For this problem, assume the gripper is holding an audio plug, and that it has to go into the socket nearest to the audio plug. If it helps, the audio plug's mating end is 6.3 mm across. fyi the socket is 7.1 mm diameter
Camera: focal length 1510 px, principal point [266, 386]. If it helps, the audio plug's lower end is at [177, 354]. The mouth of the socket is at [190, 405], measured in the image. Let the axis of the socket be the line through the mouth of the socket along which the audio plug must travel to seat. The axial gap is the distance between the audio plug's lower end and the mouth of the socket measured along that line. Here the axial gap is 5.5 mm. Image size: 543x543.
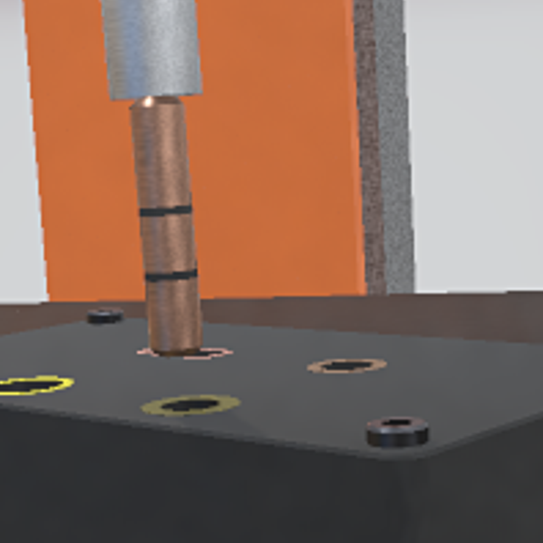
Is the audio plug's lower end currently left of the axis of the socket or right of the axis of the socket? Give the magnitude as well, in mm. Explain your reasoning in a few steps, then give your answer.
Tip at [177, 354], socket at [190, 405]
Gap along the axis ≈ 5.5 mm
Pushed straight in, it lands at [180, 399]
Its miss has a component of 9.5 px left
Scale that way ≈ 8.5 px/mm
Offset = 9.5 / 8.5 = 1.1 mm
So: left, 1.1 mm
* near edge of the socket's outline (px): [191, 410]
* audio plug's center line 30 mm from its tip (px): [156, 97]
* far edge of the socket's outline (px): [190, 399]
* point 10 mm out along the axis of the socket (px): [184, 320]
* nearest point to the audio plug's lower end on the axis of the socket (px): [187, 358]
